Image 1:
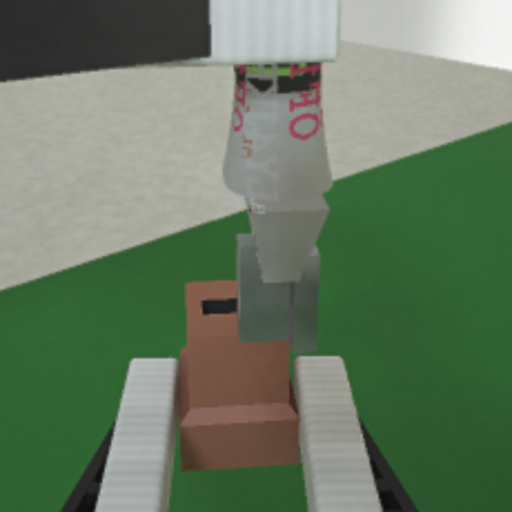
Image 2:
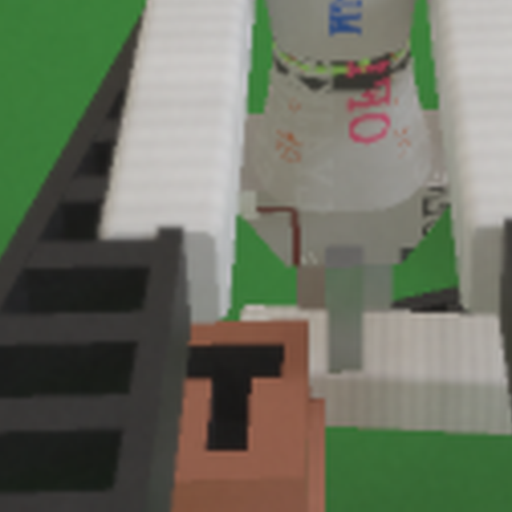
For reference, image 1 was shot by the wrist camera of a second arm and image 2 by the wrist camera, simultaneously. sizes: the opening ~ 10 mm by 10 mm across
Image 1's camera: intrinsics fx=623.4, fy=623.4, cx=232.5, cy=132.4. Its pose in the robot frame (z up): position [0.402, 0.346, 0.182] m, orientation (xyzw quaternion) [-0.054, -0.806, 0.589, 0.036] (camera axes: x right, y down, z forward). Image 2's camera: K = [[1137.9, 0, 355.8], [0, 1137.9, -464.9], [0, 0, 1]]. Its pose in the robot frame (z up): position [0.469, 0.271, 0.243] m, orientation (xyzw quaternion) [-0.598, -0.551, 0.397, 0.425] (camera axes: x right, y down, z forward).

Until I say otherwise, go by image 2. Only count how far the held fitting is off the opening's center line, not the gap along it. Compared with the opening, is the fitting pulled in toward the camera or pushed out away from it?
Pushed out
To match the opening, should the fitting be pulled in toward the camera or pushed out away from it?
Pulled in
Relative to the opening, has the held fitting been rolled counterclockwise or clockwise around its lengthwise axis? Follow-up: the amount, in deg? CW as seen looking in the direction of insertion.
0°
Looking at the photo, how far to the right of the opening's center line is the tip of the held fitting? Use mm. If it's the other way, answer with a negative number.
11.5
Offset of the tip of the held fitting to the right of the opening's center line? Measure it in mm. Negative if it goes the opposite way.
11.5
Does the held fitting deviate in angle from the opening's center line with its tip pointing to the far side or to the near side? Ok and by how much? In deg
0°
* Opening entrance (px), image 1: [234, 305]
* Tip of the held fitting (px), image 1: [274, 333]
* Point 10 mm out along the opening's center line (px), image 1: [234, 246]
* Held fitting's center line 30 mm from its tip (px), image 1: [276, 119]
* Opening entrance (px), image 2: [230, 395]
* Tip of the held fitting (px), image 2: [345, 325]
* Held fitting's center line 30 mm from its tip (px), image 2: [342, 91]
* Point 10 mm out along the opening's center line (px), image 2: [226, 321]
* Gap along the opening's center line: 2.8 mm
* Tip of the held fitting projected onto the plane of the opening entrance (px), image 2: [345, 345]
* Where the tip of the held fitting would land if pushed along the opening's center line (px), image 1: [273, 350]
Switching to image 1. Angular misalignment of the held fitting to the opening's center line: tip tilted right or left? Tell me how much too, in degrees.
0°
